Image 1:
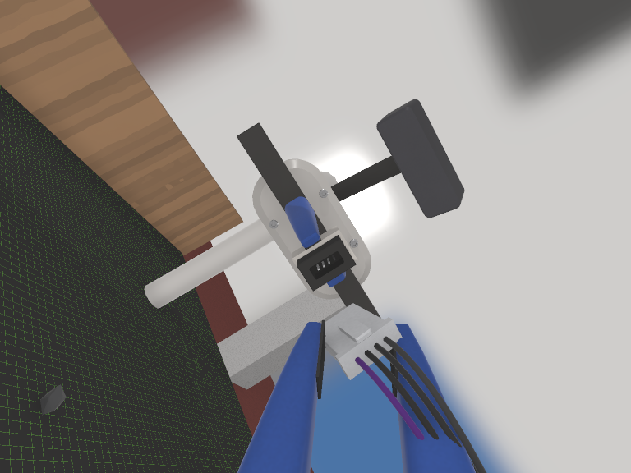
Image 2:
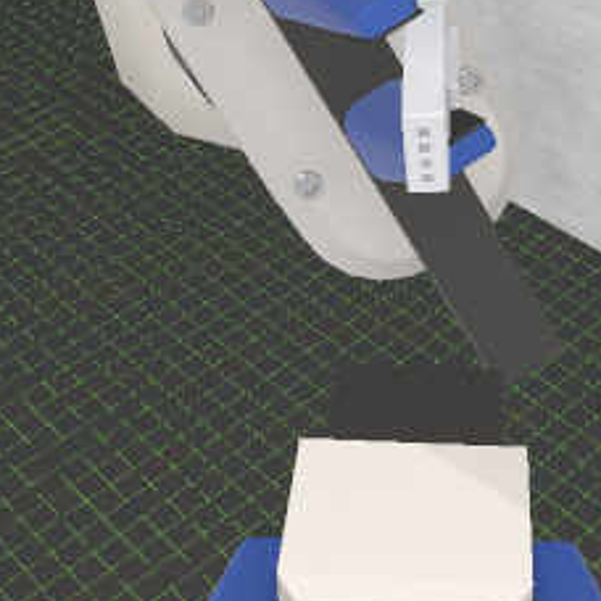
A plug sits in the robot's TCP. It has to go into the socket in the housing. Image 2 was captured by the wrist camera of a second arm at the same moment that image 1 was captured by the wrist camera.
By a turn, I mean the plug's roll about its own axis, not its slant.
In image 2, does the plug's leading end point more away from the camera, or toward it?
Toward
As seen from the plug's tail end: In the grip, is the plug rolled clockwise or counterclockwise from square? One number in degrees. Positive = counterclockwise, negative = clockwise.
30
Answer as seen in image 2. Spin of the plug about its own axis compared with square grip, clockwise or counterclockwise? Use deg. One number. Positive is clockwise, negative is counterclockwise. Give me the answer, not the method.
30
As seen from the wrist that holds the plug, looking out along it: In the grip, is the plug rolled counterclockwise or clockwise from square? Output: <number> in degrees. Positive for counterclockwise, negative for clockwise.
30
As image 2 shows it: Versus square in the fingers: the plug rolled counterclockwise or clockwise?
Clockwise
